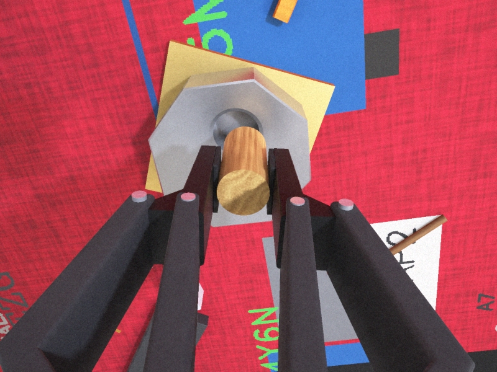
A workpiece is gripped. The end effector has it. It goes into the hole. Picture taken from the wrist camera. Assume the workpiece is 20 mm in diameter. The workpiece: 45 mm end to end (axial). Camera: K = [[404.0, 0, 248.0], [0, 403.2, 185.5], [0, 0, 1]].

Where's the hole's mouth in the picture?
(236, 134)

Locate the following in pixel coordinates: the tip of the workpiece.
(244, 146)

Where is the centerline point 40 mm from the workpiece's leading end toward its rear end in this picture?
(243, 186)

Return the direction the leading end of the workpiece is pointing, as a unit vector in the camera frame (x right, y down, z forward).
[0.01, -0.48, 0.88]

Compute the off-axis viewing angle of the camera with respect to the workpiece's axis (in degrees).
23°

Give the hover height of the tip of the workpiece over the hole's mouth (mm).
12.4 mm

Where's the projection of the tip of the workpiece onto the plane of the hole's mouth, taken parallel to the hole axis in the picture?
(245, 136)

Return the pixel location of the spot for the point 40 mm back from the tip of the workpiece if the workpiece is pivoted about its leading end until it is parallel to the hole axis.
(243, 186)

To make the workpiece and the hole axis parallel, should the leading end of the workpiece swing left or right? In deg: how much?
0°

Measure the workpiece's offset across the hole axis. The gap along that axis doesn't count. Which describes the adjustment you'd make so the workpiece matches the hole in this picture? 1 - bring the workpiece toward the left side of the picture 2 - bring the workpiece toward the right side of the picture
1

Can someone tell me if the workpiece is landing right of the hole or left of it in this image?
It's landing right of it.
